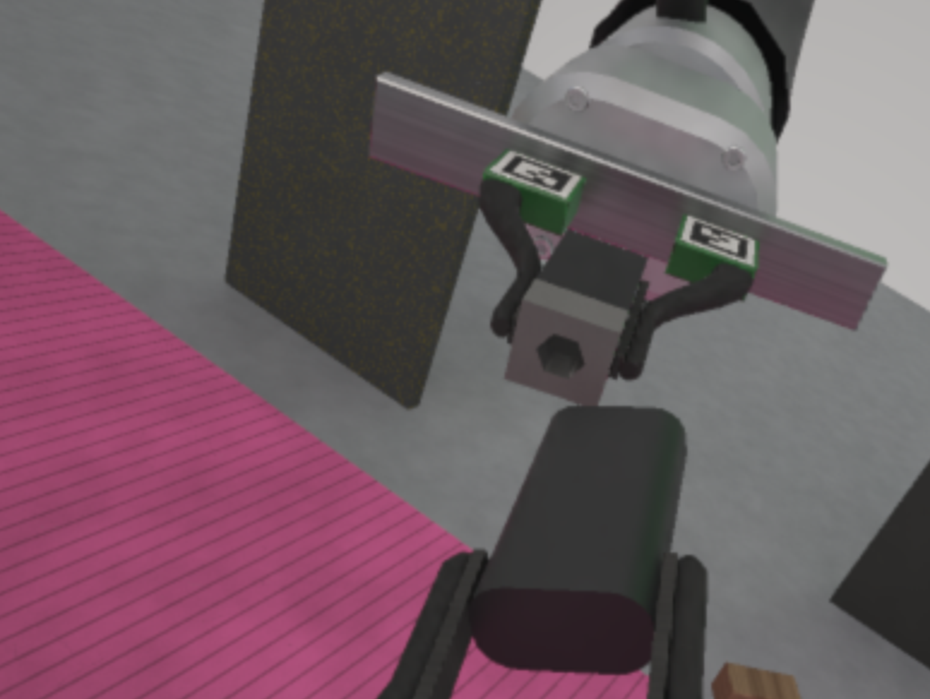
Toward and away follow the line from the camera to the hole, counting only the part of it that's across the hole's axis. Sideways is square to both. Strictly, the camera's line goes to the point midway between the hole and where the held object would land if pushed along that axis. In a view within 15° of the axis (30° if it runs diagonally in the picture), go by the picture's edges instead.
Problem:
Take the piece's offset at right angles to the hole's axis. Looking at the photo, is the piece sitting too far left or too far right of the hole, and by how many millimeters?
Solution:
Too far right, 11.5 mm

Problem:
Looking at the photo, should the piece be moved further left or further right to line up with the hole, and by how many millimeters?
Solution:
Further left, 11.5 mm

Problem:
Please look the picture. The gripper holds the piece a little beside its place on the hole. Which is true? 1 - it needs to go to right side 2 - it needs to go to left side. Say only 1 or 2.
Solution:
2

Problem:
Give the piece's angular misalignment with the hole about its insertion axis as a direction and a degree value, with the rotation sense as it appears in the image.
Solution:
anticlockwise 20.0 deg

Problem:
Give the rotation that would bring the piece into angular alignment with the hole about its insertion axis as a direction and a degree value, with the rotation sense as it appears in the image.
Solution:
clockwise 20.0 deg

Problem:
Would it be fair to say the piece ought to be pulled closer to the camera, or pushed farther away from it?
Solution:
pulled

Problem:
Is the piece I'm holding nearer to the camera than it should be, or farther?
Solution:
It's farther than it should be.
